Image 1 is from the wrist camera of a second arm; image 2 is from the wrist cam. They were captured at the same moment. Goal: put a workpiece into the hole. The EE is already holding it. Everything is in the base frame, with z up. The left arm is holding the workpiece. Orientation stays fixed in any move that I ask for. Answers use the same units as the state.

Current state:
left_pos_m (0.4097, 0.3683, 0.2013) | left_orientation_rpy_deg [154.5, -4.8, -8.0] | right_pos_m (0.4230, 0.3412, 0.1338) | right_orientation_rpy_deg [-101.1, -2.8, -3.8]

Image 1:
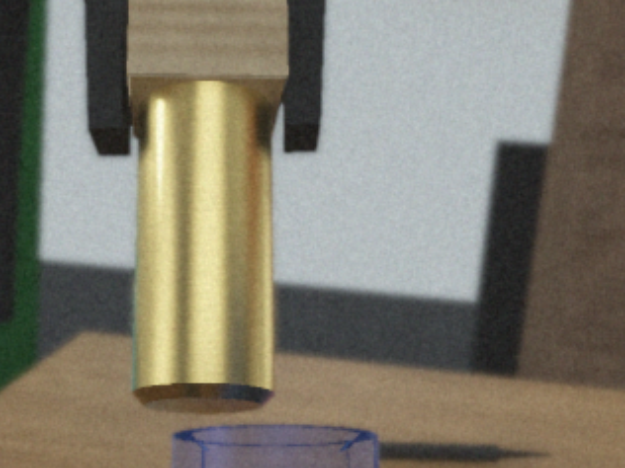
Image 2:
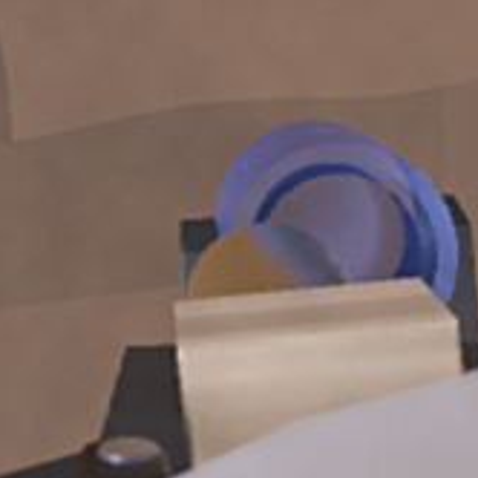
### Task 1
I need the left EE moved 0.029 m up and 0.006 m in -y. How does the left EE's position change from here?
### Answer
(0.0000, -0.0060, 0.0290)
